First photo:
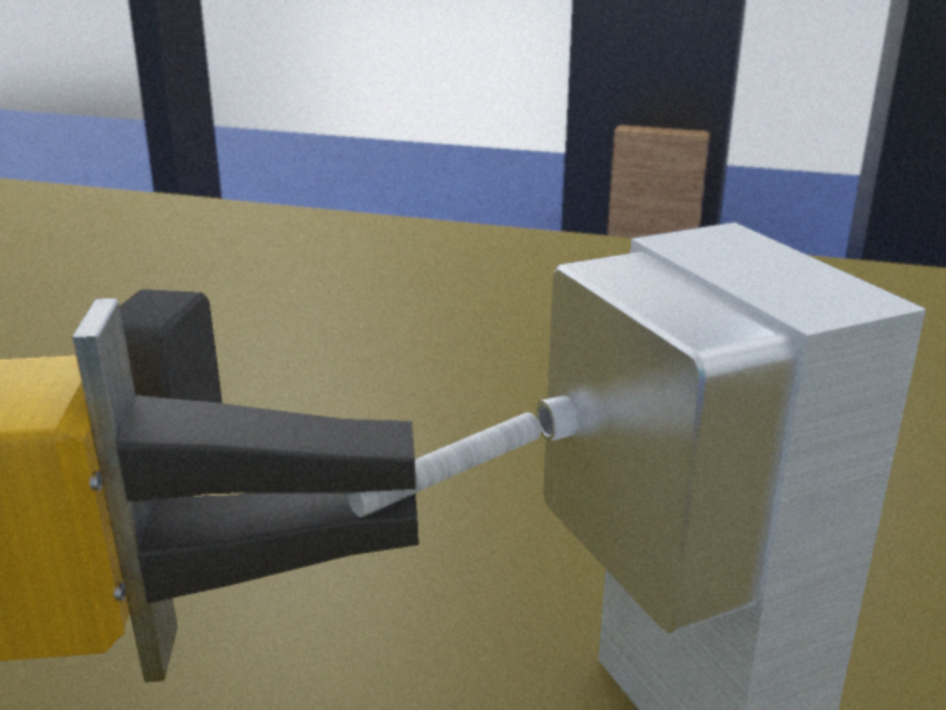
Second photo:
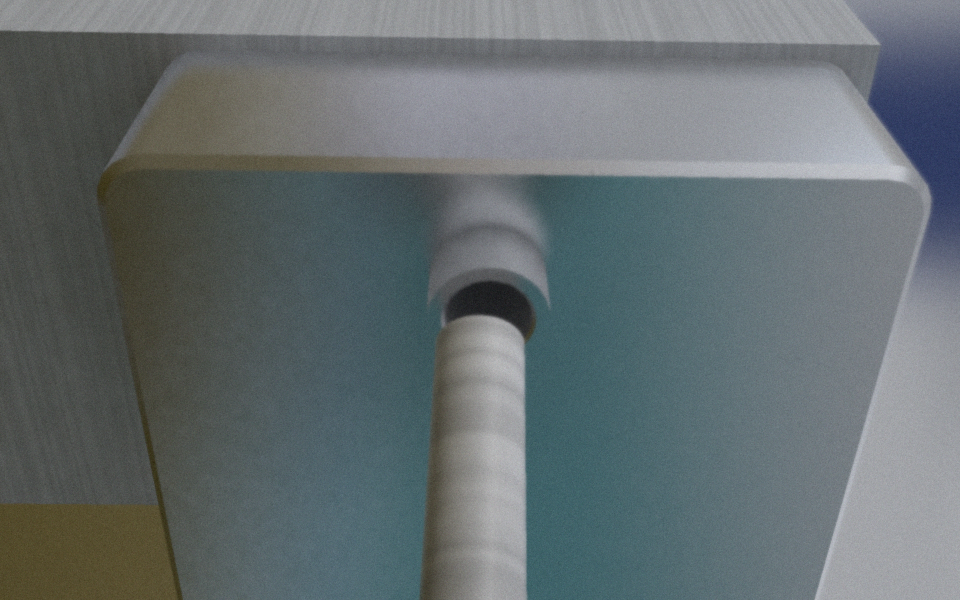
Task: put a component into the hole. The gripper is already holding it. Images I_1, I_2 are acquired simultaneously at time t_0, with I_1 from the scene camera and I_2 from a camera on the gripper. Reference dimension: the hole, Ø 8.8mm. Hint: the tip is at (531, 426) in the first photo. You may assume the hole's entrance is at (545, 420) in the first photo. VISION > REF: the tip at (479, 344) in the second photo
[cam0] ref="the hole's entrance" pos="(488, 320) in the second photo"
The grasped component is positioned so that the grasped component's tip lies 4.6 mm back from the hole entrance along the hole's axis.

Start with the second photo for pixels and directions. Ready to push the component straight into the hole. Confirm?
No. Swing the component's rear end 13 degrees nearer to the camera, pivoting on its tip. Shift the component 1 mm to the right. Then guide it straight in.
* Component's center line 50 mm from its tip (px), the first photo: (392, 485)
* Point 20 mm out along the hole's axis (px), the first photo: (485, 434)
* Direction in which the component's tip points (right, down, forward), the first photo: [0.78, -0.28, 0.55]
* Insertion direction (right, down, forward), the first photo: [0.91, -0.18, 0.38]
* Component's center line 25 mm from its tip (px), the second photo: (473, 583)
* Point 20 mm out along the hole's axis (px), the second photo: (491, 456)
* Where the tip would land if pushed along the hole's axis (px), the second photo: (479, 317)
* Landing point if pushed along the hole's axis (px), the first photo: (544, 422)

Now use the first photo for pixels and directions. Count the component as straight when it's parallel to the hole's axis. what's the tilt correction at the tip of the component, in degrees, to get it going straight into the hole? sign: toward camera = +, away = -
+11°

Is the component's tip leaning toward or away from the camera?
It's leaning away from the camera.
